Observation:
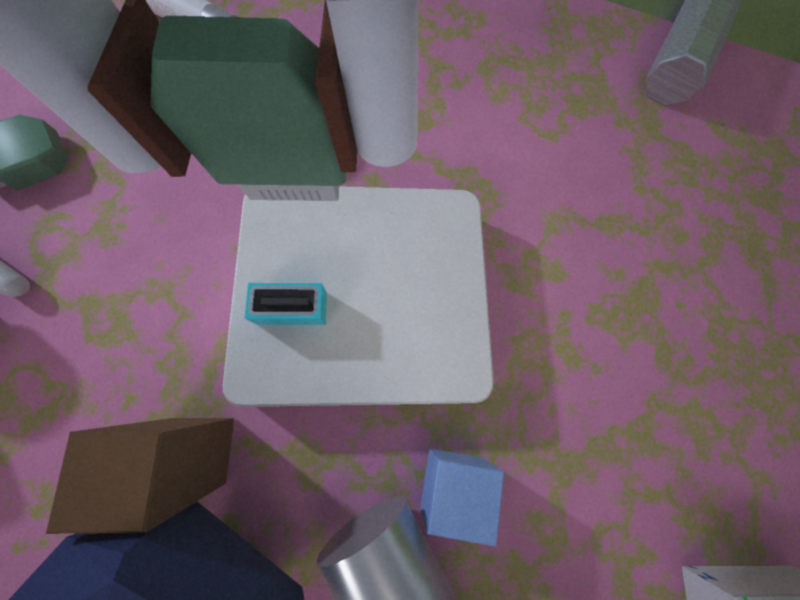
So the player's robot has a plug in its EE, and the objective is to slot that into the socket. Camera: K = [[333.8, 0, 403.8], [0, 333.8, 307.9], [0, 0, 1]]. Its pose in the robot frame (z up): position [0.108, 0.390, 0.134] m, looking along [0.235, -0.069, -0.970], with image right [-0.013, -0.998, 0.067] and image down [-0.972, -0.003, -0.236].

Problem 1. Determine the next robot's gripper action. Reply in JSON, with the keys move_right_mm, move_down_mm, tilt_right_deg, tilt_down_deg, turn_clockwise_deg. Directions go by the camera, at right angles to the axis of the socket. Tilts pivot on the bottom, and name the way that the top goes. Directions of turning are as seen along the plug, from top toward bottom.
{"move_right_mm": -12.7, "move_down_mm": 14.3, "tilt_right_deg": 2, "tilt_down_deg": 0, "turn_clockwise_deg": -1}
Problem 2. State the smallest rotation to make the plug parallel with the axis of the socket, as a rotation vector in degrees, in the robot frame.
[2, 0, 0]
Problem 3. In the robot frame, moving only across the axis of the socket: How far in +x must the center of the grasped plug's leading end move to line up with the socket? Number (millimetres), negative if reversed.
-14.1
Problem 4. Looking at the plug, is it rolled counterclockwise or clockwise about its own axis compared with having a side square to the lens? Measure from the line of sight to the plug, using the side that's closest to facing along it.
Clockwise
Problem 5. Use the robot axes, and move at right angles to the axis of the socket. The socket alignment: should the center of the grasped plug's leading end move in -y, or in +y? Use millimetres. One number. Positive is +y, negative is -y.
12.9
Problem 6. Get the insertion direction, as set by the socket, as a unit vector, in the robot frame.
[0.00, 0.00, -1.00]
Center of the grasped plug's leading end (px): (295, 186)
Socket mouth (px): (283, 300)
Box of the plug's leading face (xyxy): [249, 171, 340, 201]
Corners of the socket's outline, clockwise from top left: (254, 288), (314, 289), (313, 312), (251, 311)
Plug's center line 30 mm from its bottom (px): (226, 45)
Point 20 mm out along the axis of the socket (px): (262, 280)
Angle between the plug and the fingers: 7 degrees
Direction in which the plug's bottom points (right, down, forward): [-0.03, 0.23, 0.97]
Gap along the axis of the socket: 41.7 mm
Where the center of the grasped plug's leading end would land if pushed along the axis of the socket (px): (326, 259)
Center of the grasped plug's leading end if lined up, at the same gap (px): (225, 246)
